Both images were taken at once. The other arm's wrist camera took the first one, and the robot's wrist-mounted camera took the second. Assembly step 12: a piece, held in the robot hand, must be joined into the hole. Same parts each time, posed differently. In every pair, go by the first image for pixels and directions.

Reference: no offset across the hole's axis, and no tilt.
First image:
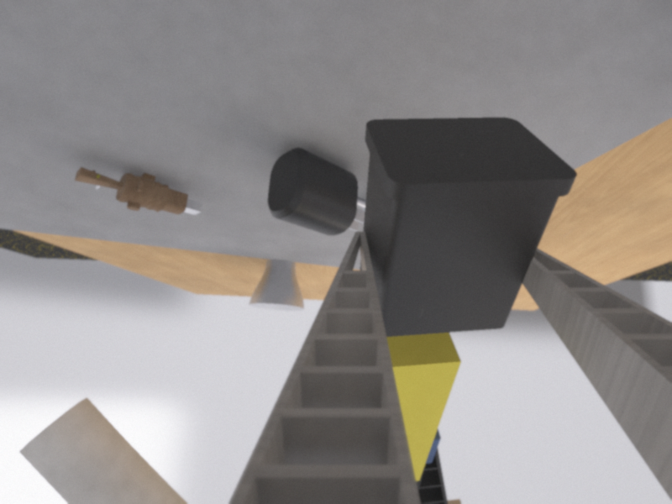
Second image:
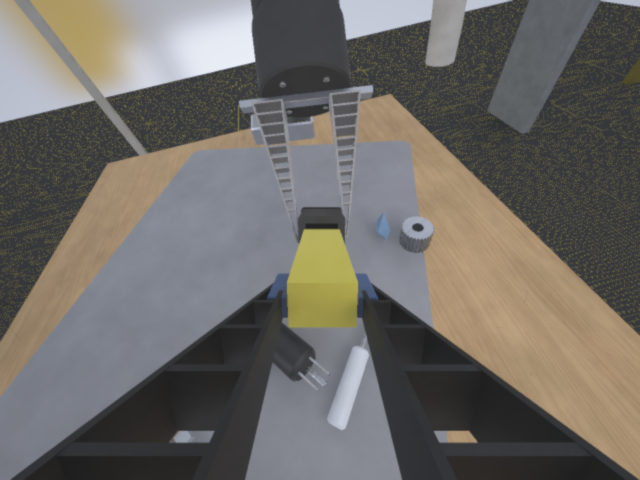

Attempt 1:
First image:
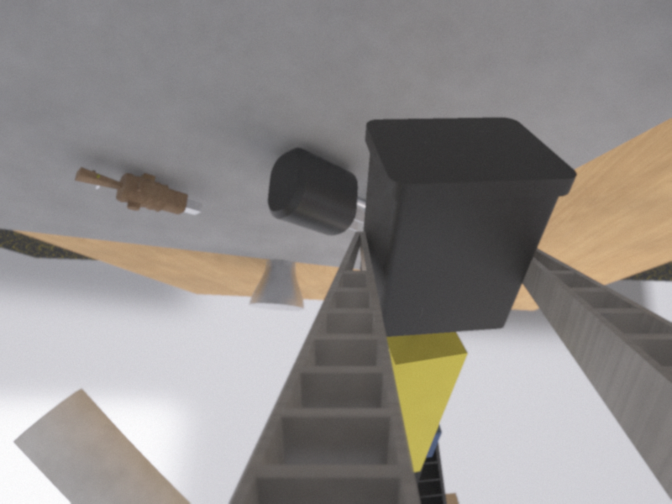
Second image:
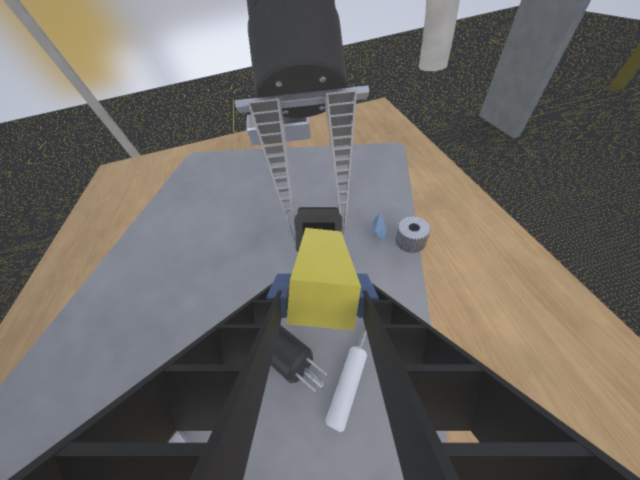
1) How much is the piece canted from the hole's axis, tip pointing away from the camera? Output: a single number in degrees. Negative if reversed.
0

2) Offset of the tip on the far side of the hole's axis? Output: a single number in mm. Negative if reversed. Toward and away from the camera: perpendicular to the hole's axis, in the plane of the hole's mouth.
2

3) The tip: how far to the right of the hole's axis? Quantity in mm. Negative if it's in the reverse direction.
1
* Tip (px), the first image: (422, 337)
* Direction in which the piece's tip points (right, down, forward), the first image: [0.05, -0.77, -0.64]

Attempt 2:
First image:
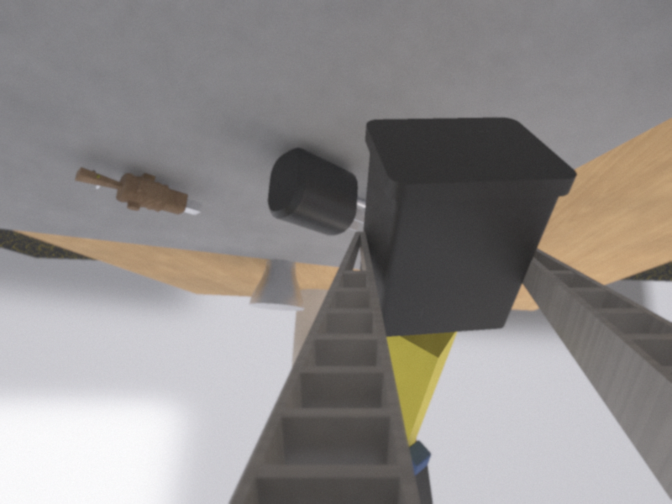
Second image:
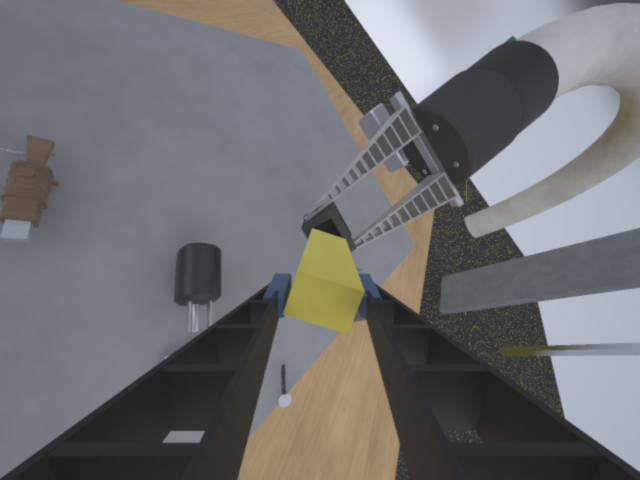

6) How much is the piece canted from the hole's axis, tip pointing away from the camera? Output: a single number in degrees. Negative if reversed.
1

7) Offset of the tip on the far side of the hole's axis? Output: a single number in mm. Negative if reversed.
3

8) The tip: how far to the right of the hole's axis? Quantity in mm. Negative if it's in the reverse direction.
-2
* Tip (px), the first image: (415, 321)
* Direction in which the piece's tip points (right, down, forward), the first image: [0.07, -0.78, -0.63]

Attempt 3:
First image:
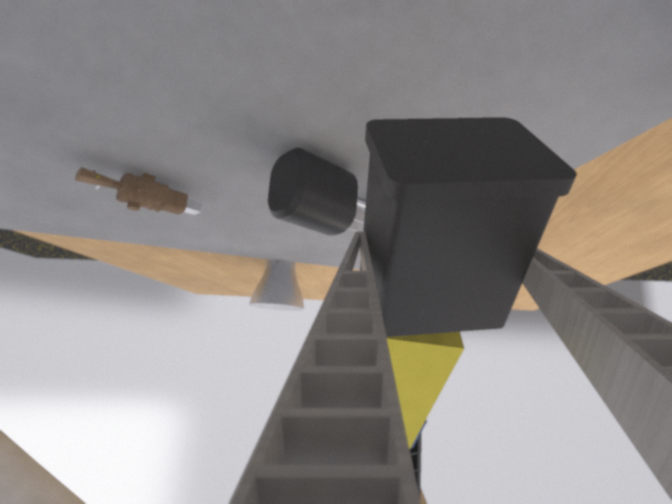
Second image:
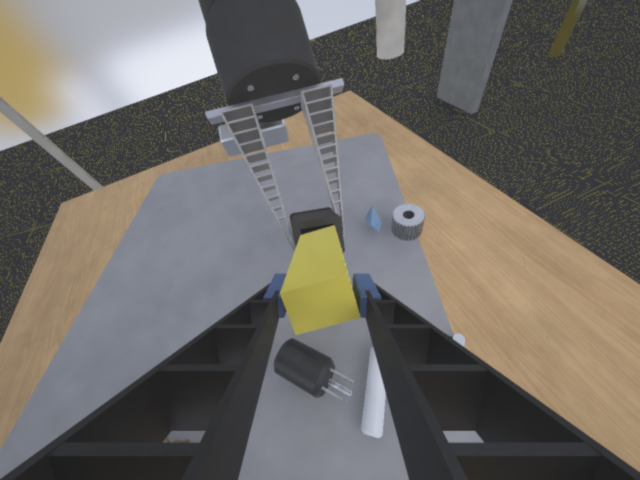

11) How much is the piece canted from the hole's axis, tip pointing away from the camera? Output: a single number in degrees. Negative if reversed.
3

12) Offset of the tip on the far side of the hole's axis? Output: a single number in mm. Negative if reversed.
0

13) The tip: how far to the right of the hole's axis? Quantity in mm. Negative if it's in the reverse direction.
0
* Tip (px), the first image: (421, 321)
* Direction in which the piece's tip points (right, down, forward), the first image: [0.15, -0.77, -0.62]

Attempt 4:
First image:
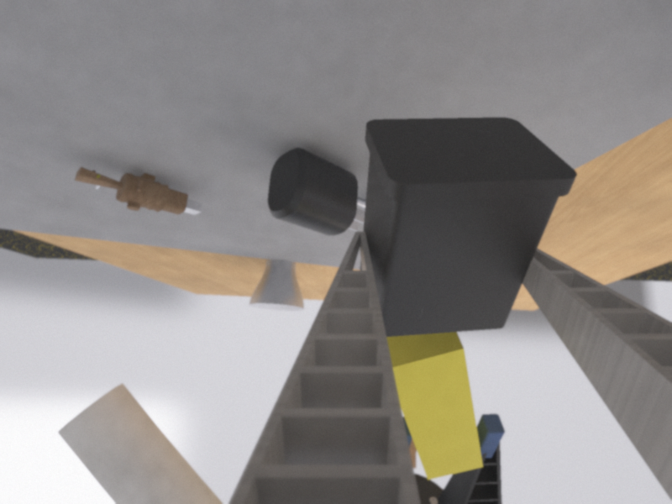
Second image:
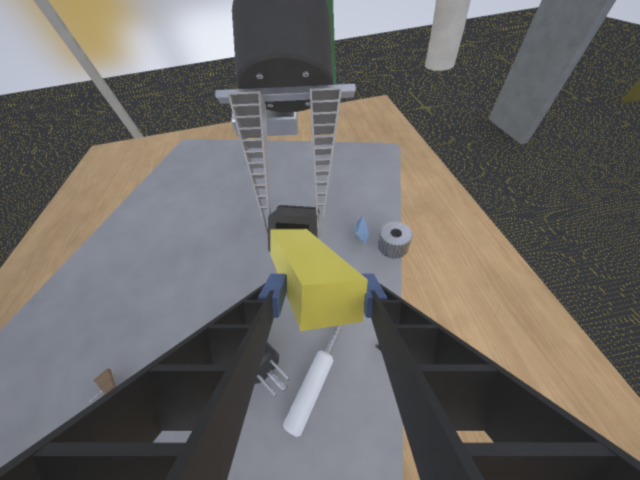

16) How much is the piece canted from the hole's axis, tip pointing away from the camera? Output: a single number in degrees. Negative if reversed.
-7

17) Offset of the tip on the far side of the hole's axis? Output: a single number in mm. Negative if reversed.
0

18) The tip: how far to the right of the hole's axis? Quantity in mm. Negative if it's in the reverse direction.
0
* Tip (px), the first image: (417, 336)
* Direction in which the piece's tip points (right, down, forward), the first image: [-0.28, -0.73, -0.62]

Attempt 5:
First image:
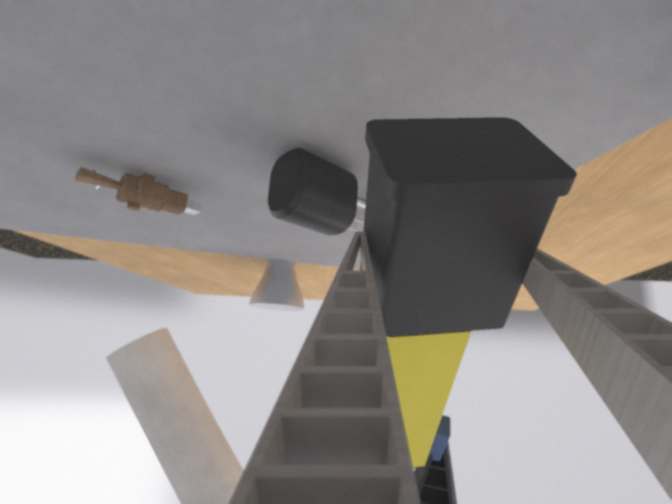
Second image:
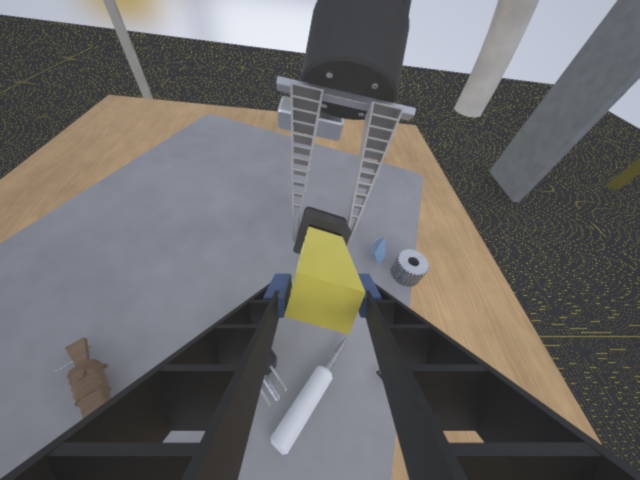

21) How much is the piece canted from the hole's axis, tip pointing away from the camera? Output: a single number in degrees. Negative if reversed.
0

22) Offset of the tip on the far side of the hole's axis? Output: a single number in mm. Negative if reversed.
0

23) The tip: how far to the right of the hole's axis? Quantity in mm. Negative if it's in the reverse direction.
0
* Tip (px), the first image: (422, 312)
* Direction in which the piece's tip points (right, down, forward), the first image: [0.03, -0.78, -0.63]
